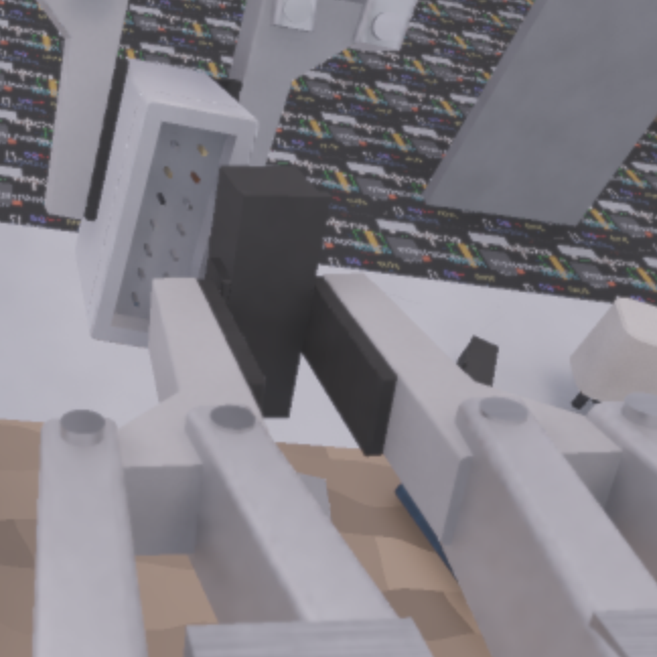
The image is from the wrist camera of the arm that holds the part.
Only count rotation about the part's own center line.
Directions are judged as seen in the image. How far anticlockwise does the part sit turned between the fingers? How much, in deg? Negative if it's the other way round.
-2
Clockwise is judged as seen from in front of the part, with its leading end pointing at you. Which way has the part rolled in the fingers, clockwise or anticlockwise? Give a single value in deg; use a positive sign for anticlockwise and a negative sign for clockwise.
2
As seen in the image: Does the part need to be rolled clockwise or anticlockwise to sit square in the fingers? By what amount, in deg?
anticlockwise, 2°
